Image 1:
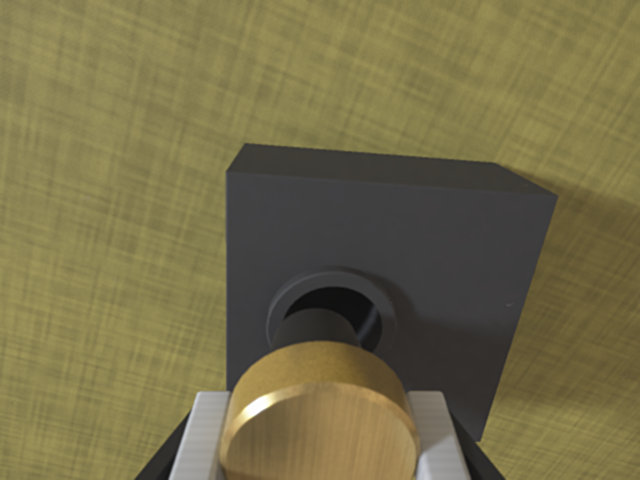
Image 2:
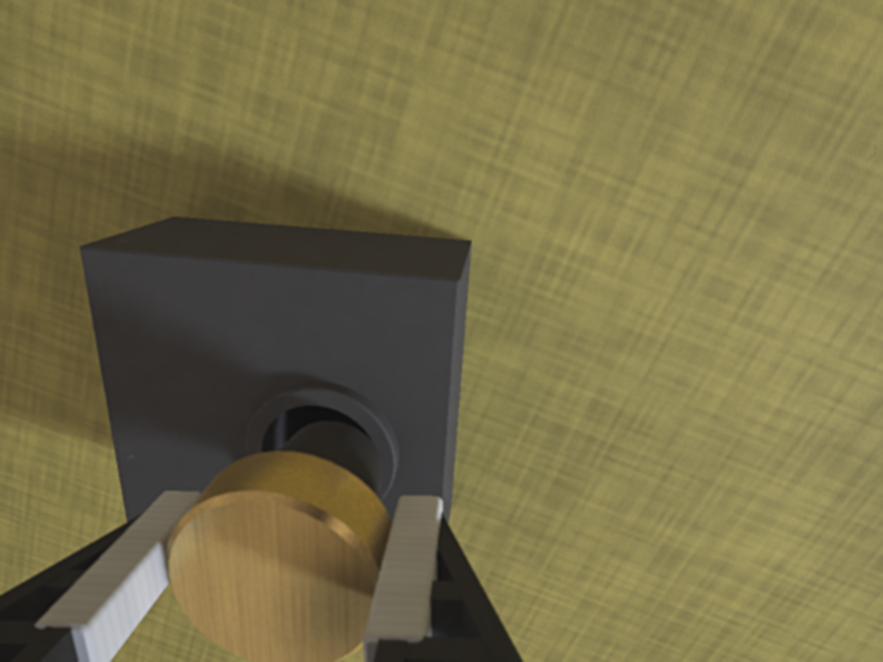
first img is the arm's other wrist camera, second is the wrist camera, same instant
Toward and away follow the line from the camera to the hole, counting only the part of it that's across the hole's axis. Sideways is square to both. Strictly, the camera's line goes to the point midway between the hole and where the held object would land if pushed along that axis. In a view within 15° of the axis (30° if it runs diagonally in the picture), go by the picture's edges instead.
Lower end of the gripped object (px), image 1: x=315, y=343
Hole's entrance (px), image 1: x=332, y=330
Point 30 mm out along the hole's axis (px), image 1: x=344, y=436
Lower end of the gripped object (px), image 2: x=334, y=464
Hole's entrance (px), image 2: x=319, y=458
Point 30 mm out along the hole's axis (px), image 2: x=257, y=570
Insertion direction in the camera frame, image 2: [0.11, -0.35, 0.93]
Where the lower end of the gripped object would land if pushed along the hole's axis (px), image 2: x=339, y=454
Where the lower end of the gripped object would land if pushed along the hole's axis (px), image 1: x=314, y=334

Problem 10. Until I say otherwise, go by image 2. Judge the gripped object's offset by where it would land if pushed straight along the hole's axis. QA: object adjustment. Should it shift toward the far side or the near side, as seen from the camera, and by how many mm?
Far side, 2.9 mm

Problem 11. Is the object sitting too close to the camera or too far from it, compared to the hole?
Too close

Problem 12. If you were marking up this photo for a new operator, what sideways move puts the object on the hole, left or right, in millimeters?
Left, 3.1 mm

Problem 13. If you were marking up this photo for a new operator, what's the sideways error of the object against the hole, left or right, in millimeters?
Right, 3.1 mm

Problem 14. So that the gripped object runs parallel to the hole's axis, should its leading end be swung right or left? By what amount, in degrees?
0°

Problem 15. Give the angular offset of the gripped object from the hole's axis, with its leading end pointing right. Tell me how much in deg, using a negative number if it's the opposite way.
0

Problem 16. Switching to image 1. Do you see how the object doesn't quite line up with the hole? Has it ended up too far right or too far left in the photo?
It's ended up too far left.
